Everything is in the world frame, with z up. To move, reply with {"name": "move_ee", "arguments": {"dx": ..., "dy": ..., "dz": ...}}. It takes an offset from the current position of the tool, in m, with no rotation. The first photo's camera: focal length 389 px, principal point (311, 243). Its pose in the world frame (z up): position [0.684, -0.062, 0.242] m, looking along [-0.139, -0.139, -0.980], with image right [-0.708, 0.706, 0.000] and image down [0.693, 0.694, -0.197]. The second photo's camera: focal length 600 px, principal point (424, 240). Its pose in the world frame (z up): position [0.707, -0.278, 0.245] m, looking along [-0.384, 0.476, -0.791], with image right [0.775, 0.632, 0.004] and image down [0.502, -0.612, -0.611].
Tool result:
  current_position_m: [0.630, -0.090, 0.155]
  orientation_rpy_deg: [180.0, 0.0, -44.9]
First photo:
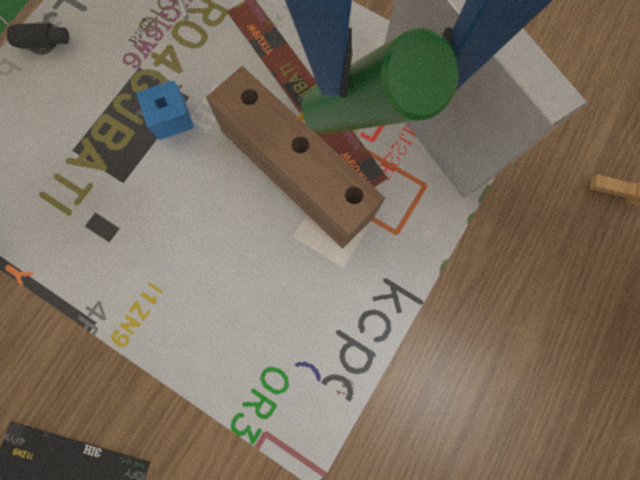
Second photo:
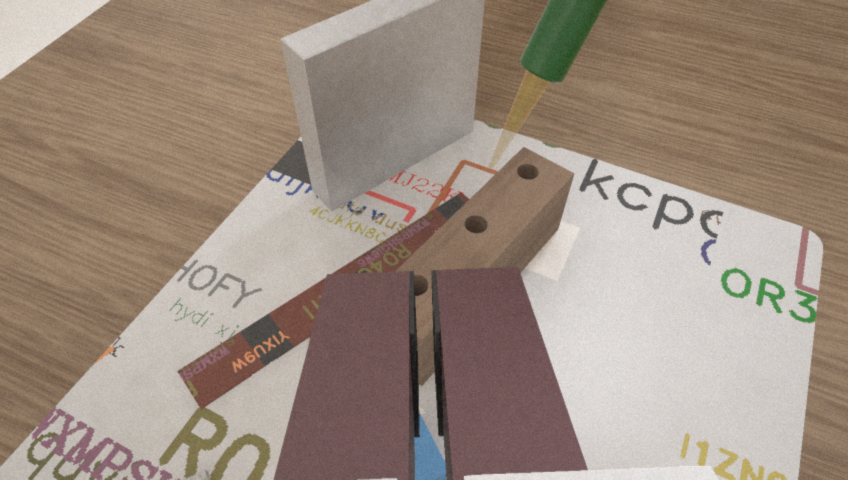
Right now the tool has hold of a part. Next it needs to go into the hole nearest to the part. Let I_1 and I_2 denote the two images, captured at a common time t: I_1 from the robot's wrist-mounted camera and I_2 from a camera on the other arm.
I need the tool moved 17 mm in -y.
{"name": "move_ee", "arguments": {"dx": 0.000, "dy": -0.017, "dz": 0.000}}

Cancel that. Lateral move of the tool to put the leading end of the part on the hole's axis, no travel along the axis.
{"name": "move_ee", "arguments": {"dx": -0.002, "dy": -0.002, "dz": 0.000}}

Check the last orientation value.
[180.0, 0.0, -44.9]
